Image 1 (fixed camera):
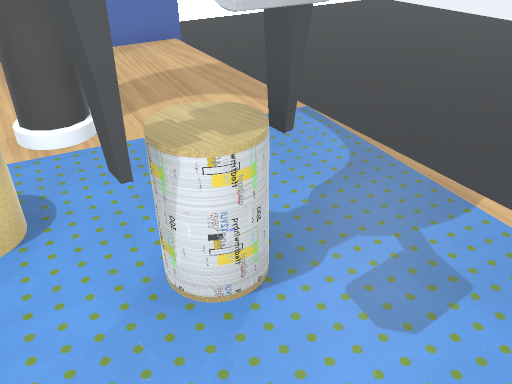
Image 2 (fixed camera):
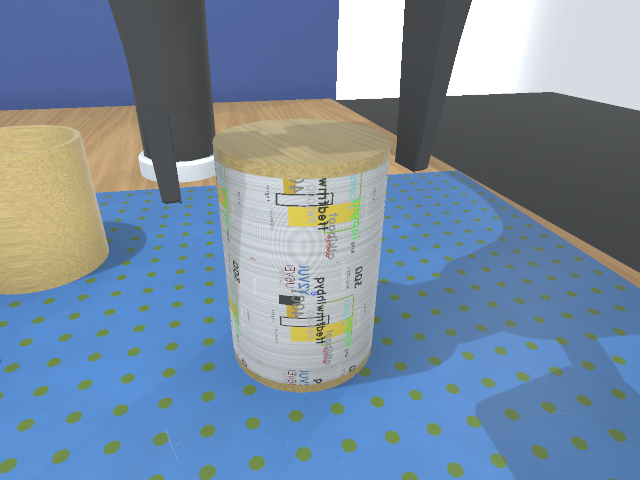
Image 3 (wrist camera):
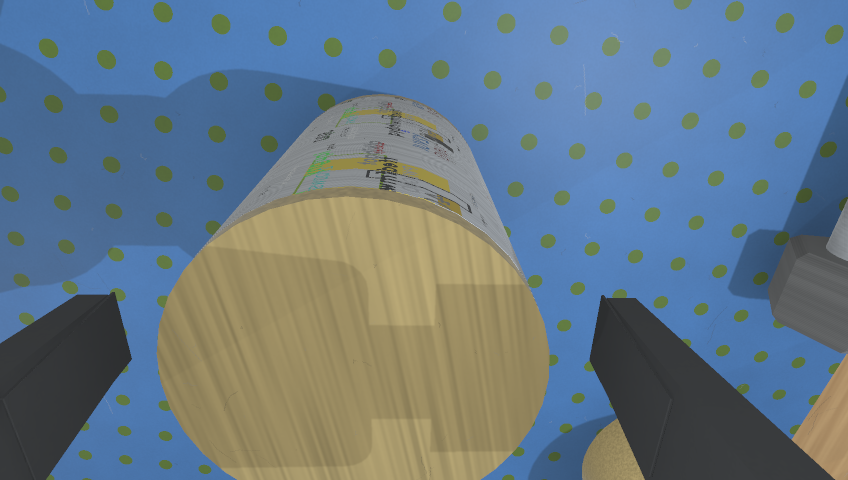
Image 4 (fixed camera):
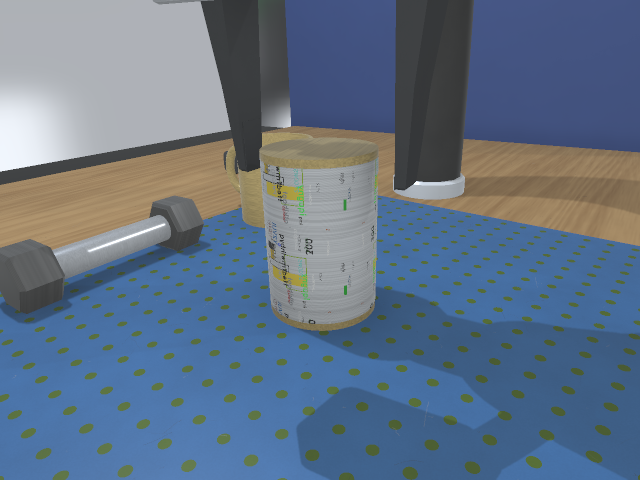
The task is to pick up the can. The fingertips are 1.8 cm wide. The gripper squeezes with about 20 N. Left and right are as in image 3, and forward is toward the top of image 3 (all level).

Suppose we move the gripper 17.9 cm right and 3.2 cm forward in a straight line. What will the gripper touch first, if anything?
The can
